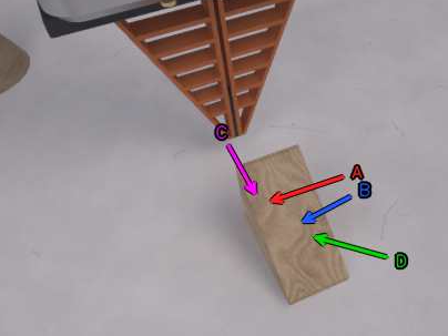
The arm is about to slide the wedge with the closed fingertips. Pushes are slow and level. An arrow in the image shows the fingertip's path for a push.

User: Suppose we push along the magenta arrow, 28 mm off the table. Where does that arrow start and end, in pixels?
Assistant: From [228, 146] to [254, 192]

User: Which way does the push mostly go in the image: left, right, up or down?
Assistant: down

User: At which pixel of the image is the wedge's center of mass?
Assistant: [287, 220]

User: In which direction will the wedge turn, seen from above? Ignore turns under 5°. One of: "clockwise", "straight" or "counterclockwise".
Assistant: counterclockwise
